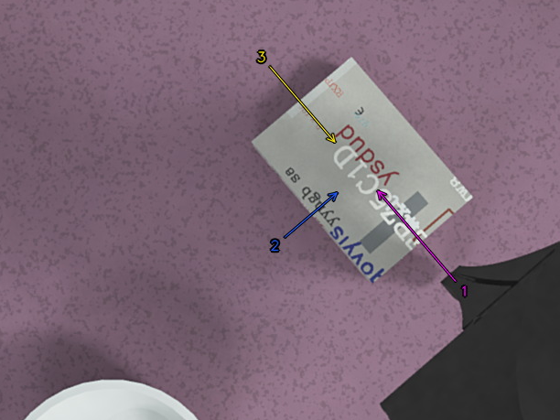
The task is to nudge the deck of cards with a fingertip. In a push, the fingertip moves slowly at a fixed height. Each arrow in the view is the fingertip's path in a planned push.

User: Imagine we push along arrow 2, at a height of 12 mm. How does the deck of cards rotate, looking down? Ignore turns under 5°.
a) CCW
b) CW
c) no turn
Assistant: c
